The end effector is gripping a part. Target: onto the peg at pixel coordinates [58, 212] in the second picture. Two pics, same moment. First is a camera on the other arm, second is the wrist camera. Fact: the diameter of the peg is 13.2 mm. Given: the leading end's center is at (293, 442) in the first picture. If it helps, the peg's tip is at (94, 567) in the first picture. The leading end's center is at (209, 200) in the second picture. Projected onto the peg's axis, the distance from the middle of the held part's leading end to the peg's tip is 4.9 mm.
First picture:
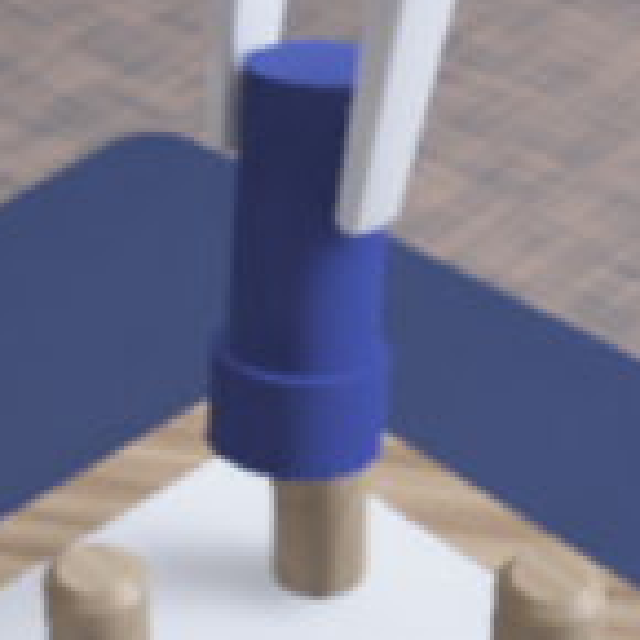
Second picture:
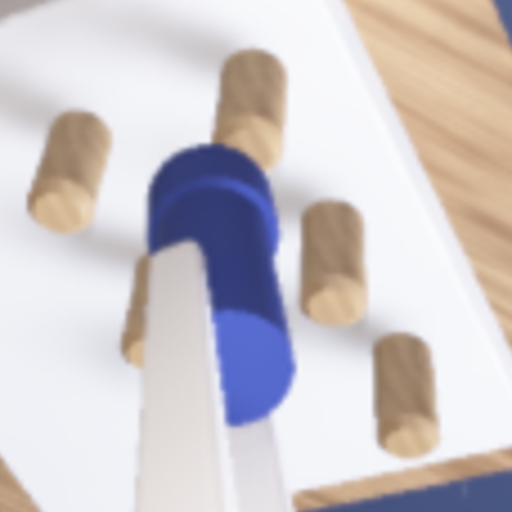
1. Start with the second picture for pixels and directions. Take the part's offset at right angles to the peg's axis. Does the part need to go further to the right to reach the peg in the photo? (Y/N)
N

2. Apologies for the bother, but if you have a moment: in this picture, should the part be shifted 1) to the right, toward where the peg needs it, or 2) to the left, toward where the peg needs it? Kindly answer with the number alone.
2

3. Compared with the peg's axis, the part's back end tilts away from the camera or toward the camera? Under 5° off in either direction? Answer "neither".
Toward

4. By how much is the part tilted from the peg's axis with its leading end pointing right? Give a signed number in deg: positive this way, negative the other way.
-5.4

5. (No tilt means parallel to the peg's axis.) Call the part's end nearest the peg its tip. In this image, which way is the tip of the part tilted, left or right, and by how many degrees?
Left, 5.4 degrees

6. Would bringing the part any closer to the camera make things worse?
Yes

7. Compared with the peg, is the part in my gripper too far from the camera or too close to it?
It's too close to the camera.

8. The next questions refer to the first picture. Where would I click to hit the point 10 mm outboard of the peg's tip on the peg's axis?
(89, 505)

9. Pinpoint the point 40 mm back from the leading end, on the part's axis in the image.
(315, 142)

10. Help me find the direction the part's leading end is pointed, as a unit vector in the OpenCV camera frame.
[-0.02, 0.91, 0.42]

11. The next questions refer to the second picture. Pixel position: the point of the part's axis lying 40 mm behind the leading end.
(223, 328)

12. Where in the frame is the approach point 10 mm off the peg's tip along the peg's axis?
(47, 248)

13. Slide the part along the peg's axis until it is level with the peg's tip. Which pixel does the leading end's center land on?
(211, 182)

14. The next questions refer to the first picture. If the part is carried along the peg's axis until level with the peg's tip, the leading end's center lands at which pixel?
(293, 472)

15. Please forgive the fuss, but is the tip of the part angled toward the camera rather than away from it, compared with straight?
Yes

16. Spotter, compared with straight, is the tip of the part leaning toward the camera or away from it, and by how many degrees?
Toward the camera, 13.2°
